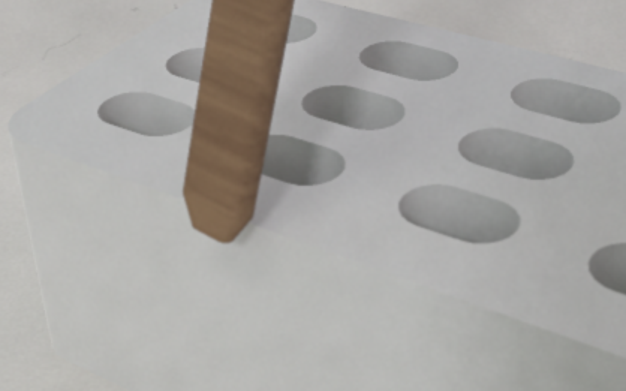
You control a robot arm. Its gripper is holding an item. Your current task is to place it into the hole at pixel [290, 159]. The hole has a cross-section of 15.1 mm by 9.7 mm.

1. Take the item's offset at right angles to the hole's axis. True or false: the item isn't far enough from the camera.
True

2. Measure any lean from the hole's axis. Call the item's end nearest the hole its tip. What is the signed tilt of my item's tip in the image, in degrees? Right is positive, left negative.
-13°

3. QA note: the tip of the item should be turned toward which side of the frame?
Right

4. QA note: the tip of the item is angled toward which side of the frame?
Left

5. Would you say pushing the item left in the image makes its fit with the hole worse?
Yes

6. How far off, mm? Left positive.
10 mm

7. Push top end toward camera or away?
toward
